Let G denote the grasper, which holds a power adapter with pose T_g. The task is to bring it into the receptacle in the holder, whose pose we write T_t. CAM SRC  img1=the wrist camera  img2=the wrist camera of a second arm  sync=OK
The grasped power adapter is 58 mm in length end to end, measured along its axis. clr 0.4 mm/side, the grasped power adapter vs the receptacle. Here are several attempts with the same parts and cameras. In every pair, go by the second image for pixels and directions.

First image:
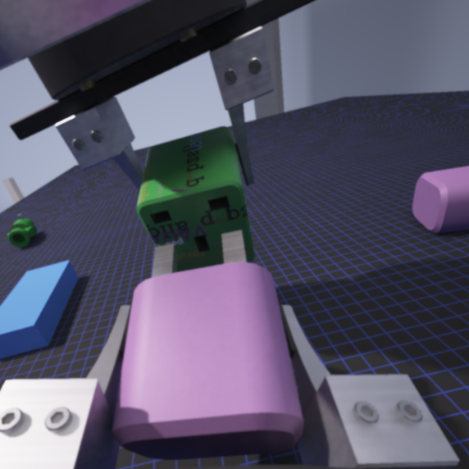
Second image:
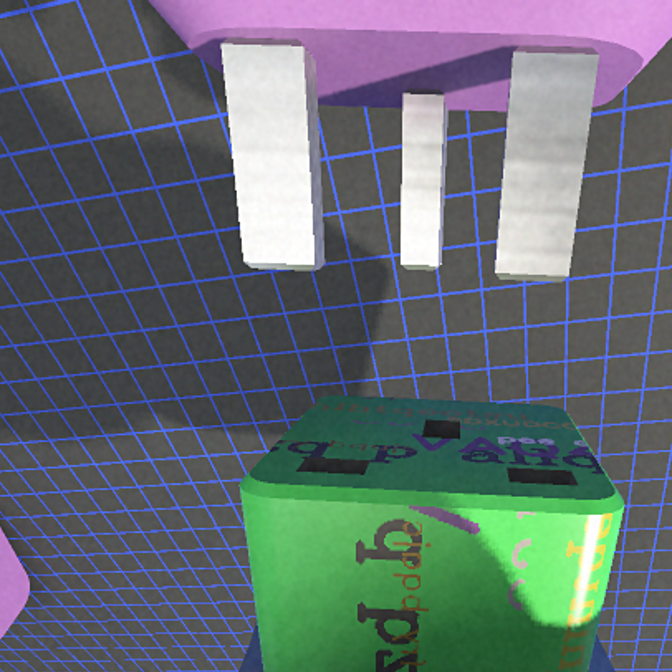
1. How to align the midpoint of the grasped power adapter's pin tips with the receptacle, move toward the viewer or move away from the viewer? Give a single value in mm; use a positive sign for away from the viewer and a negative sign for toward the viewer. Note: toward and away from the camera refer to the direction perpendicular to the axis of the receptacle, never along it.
0

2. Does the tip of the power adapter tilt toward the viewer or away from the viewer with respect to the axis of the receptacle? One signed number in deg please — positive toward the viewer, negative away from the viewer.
0

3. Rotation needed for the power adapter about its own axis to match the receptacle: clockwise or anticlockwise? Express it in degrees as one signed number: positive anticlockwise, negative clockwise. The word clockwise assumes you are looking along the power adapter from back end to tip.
1
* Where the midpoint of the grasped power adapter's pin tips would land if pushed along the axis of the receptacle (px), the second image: (412, 444)

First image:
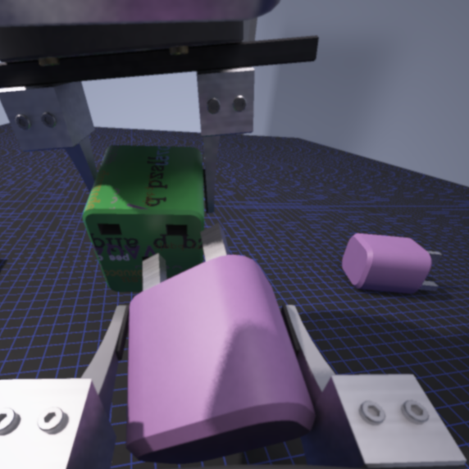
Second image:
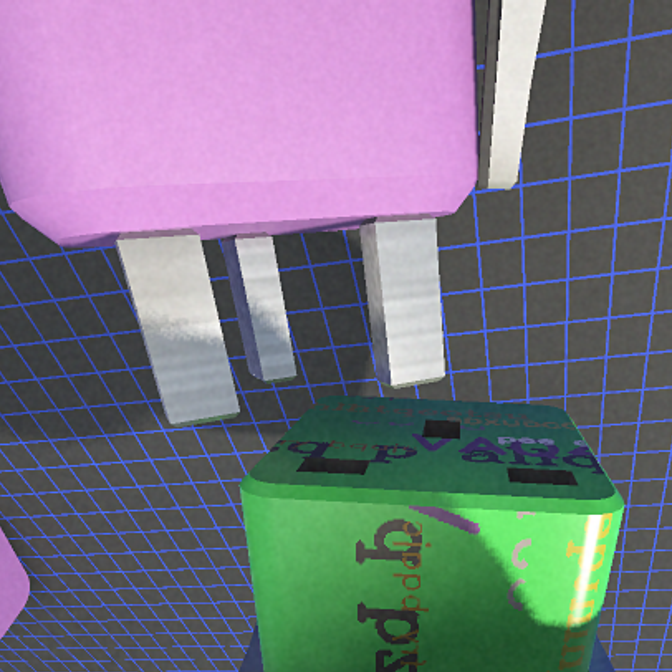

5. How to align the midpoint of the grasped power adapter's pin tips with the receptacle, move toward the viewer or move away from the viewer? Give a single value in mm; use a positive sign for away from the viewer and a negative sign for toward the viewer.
-2

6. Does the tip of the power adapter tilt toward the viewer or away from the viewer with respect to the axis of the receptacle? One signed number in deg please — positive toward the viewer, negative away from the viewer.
1

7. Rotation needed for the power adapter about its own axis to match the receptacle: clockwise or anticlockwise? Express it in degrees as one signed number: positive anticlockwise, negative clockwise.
-30
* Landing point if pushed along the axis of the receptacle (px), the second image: (293, 439)

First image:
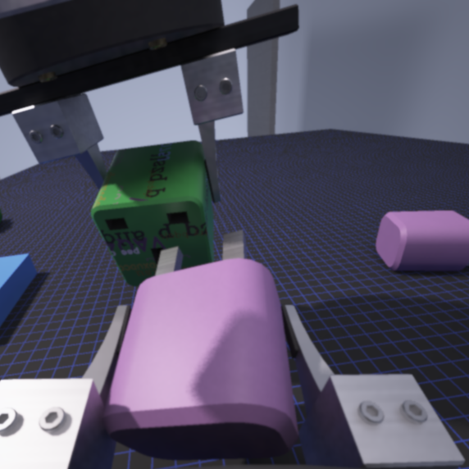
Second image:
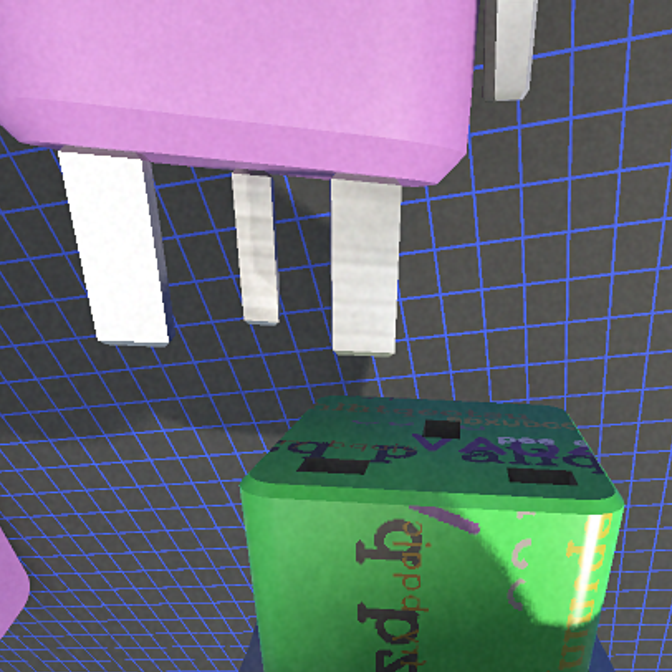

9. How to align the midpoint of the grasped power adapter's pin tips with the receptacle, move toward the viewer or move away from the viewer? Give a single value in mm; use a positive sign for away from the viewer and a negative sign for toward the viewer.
-7

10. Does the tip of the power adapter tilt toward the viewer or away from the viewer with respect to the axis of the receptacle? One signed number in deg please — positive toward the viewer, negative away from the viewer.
-3

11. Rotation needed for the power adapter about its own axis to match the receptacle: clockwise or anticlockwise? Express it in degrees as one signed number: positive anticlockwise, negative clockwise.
-13
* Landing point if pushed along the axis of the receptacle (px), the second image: (269, 429)

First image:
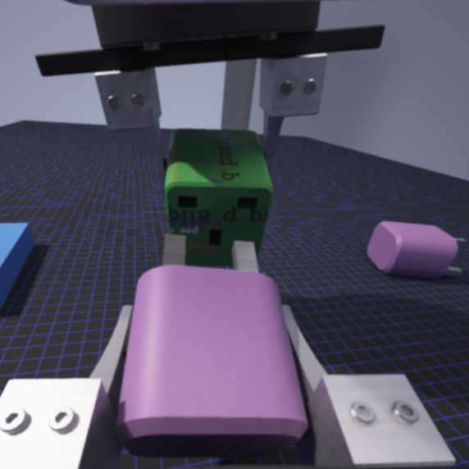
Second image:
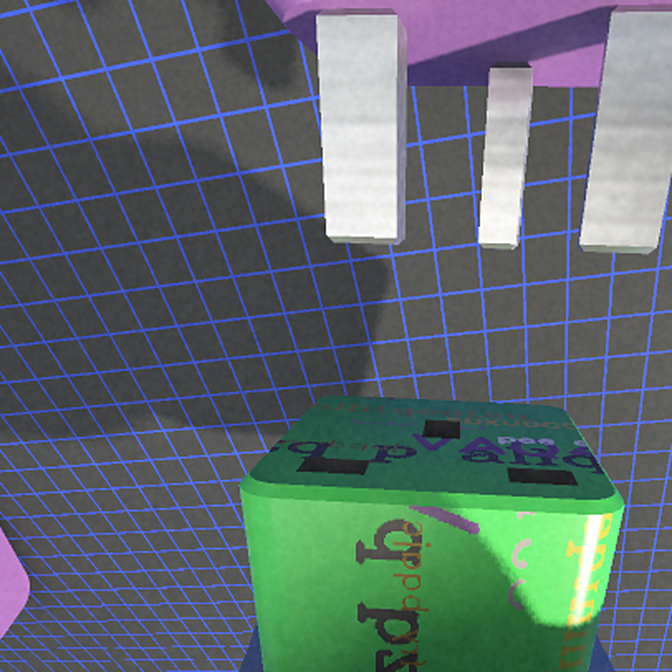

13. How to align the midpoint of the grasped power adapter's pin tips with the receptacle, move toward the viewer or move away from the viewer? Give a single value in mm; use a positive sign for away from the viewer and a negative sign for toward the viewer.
0

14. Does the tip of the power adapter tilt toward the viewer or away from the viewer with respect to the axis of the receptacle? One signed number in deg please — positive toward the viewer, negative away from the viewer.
0

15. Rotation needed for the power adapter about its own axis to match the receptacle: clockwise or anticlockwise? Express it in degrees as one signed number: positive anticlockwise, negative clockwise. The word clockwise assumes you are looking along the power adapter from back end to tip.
7
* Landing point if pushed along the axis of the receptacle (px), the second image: (478, 446)

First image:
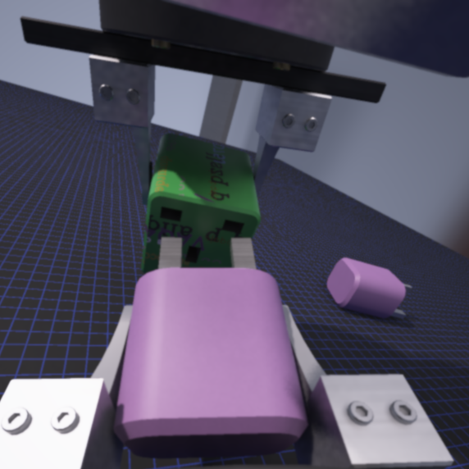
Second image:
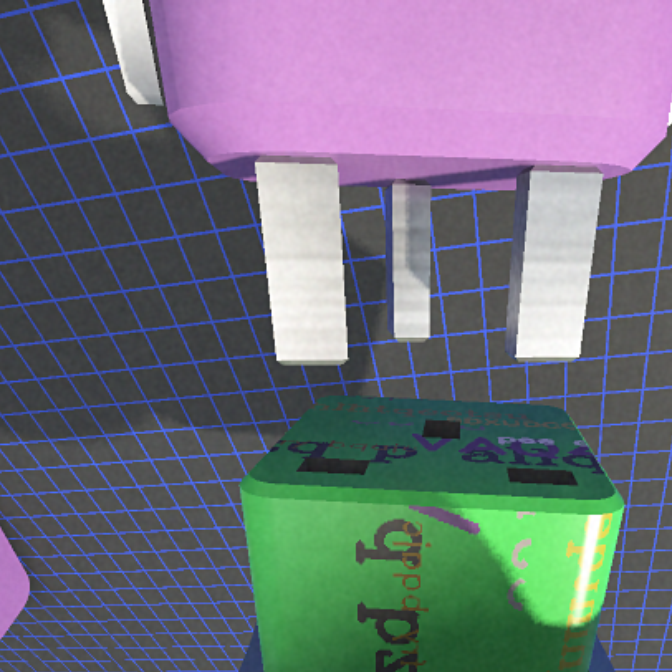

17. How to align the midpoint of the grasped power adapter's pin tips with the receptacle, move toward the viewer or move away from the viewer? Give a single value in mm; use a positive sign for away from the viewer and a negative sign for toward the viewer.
1

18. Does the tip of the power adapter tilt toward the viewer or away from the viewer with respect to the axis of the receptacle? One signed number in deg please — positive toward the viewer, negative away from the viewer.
0

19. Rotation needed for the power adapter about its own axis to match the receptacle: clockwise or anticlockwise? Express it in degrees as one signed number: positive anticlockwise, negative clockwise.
-12
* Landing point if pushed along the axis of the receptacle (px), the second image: (413, 446)

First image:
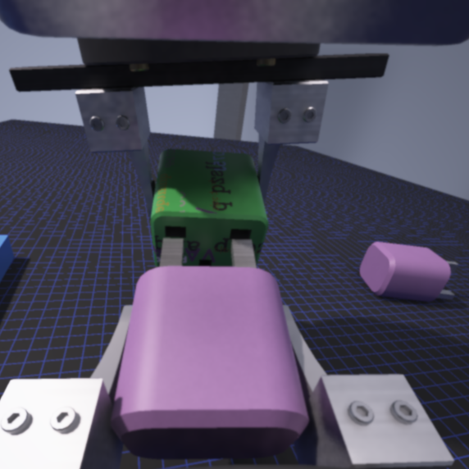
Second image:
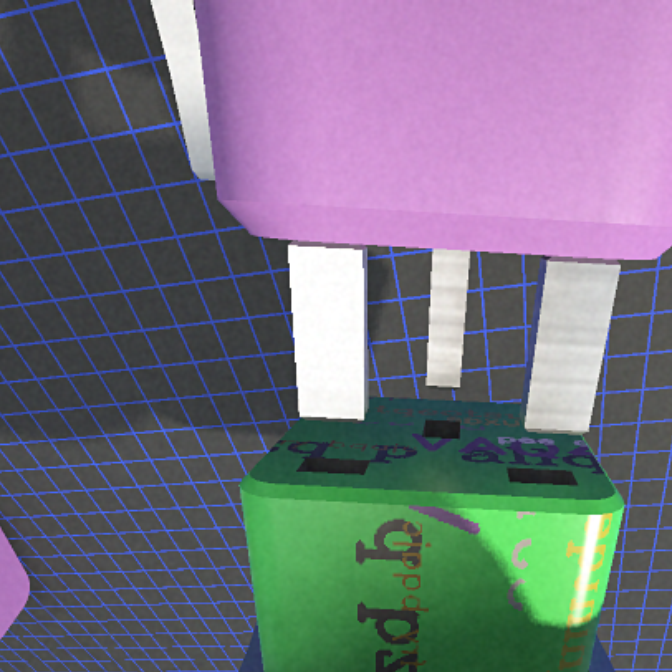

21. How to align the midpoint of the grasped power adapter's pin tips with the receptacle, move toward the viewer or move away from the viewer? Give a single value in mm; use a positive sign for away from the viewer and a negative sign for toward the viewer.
0

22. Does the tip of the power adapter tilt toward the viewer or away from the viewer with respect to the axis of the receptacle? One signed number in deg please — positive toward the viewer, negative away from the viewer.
-2

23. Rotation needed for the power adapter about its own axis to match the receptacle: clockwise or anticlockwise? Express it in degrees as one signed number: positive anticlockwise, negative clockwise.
-2
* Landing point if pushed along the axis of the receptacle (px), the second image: (440, 446)
